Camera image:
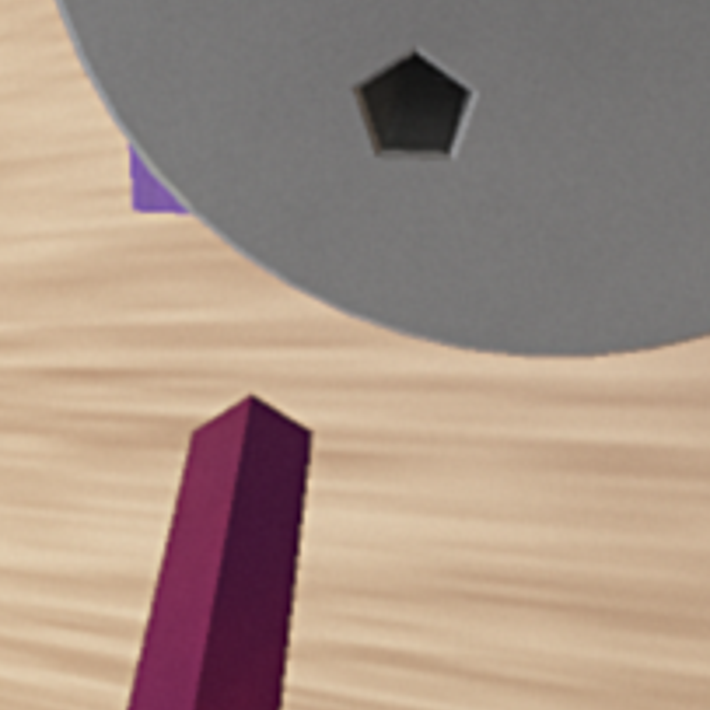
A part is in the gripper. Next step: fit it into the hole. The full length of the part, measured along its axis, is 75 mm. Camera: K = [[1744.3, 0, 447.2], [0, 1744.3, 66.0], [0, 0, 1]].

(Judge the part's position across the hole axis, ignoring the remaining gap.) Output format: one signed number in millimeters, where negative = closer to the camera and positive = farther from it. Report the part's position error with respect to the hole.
16.0
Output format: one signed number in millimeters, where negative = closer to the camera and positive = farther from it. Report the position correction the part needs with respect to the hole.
-16.0
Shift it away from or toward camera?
Toward
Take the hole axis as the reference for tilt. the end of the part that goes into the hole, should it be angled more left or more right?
right
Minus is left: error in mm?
-3.4 mm
